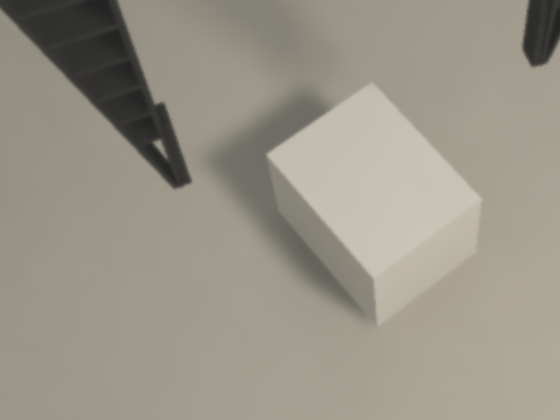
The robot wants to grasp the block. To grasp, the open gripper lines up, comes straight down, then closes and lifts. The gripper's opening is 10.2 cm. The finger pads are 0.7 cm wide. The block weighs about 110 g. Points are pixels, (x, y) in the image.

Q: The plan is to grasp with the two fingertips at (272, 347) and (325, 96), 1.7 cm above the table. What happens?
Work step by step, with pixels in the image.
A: Way in: clear.
The fingers overlap it by 2.8 cm from their tips.
They meet a corner or a slope.
That's too steep for friction to hold.
Answer: It slips out as the fingers close.
